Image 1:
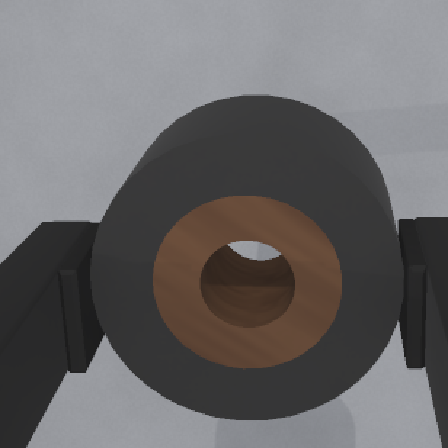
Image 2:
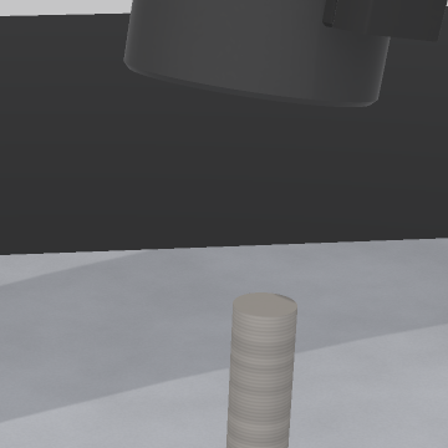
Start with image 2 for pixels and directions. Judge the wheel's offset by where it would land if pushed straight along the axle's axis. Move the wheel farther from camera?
No
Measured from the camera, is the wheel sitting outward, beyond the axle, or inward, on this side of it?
Outward
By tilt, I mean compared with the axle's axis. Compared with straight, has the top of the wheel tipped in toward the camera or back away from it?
It has tipped 7.6 degrees back away from the camera.
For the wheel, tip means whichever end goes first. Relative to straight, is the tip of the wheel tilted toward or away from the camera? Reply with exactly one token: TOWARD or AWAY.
TOWARD
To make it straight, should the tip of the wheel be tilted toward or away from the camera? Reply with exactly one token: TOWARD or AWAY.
AWAY
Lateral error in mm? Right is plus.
-4.0 mm
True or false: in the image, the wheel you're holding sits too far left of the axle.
True
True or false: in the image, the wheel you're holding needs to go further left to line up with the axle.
False
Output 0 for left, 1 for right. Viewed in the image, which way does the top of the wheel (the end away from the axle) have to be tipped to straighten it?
0
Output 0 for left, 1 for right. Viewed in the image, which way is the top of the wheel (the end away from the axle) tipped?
1
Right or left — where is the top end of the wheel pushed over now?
It is pushed over to the right.
